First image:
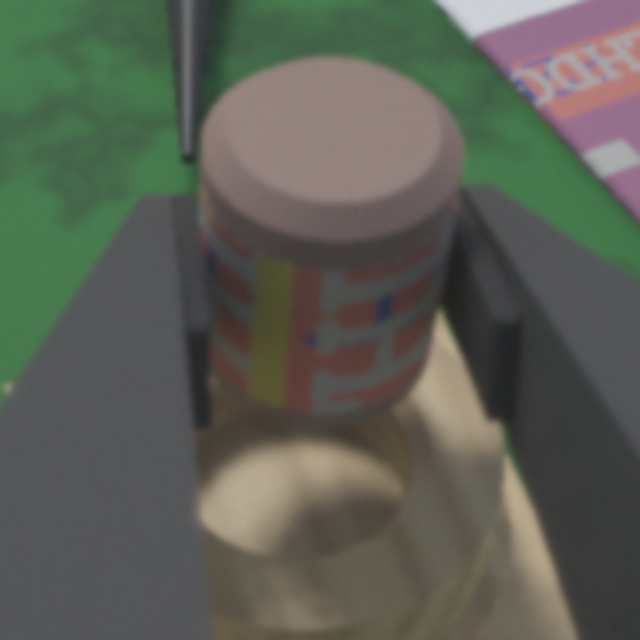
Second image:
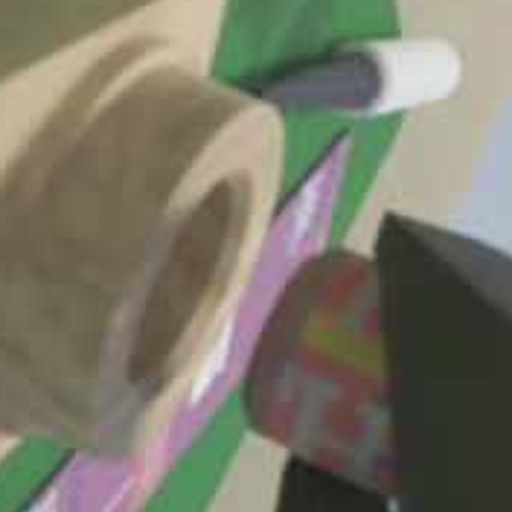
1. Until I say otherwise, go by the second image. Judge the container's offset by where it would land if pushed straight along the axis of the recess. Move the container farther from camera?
No
